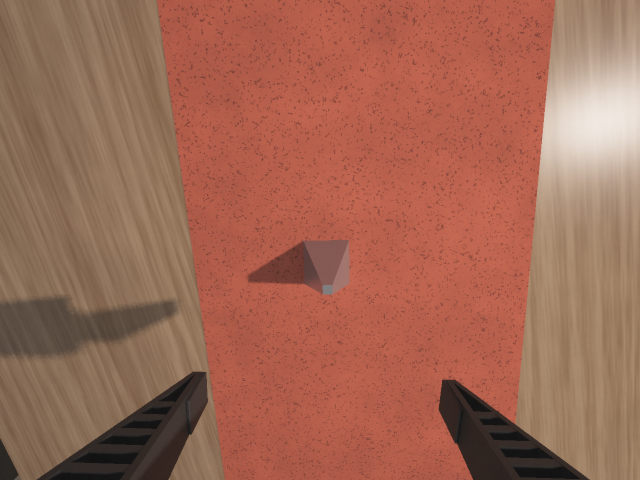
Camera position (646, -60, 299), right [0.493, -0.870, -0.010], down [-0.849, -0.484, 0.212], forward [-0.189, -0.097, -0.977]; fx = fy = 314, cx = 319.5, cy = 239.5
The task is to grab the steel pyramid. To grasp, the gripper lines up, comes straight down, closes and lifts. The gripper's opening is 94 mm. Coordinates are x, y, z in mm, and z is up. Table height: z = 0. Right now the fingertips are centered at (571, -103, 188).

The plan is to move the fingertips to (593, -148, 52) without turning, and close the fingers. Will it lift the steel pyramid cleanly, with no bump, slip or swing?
No

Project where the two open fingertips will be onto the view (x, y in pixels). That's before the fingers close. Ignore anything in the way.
(327, 280) and (440, 283)

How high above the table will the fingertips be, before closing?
52 mm

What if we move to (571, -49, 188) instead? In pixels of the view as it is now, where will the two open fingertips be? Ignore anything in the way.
(83, 326) and (325, 334)

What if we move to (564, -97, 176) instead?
(199, 375) and (411, 382)

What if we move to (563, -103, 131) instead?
(237, 331) and (397, 336)

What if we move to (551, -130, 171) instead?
(254, 418) and (451, 425)

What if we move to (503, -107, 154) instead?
(186, 441) and (355, 446)
